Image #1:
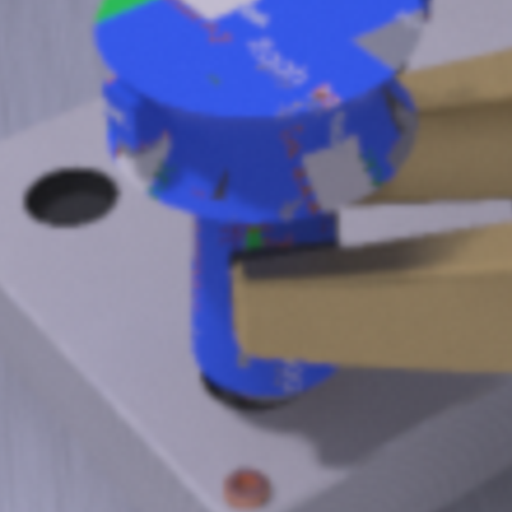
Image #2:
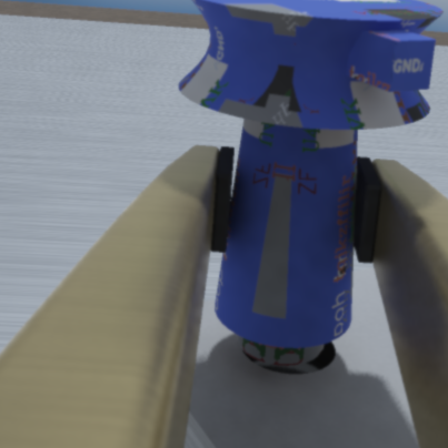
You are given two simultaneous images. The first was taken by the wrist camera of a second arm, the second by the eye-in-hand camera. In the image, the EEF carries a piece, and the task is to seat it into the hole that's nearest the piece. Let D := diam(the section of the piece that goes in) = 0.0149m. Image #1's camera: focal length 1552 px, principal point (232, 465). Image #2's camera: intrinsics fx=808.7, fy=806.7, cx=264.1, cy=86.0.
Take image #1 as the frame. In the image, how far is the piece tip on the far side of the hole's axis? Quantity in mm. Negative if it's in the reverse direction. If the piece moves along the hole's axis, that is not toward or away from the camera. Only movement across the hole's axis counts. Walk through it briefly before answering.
Image #1: tip at (271, 368), hole at (254, 371)
Image #2: tip at (279, 341), hole at (288, 346)
Let g be the gap along the axis, d the offset away from image #1's camera, and s the offset to the right in image #1
s ≈ 2.4 mm
In image #1 it looks 0.5 mm out along the axis: 0.71 g + 0.71 d - 0.01 s = 0.5
In image #2 it looks -1.5 mm across the axis (right is positive): 1.0 d + 0.01 s = -1.5
Solving: g = 2.3 mm, d = -1.5 mm
So: -1.5
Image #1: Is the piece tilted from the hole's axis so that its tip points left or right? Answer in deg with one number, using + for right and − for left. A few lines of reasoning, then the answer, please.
Tip at (271, 368)
50 mm back along its center line: (260, 80)
If it were straight, that would be at (260, 80)
The difference has a component of 0.0 px right
At about 8.1 px/mm, that's 0.0 / 8.1 = 0.0 mm
Its upper end leans asin(0.0 / 50) = 0° that way
So: 0
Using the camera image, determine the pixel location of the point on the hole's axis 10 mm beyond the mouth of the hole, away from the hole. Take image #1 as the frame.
(252, 322)
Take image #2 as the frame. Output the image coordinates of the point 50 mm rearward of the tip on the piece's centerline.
(307, 53)
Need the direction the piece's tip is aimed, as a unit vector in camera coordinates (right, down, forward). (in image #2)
[-0.08, 0.97, 0.23]
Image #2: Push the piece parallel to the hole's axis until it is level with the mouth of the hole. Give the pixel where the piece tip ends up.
(278, 353)
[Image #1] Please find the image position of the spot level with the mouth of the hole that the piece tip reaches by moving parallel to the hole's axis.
(271, 378)
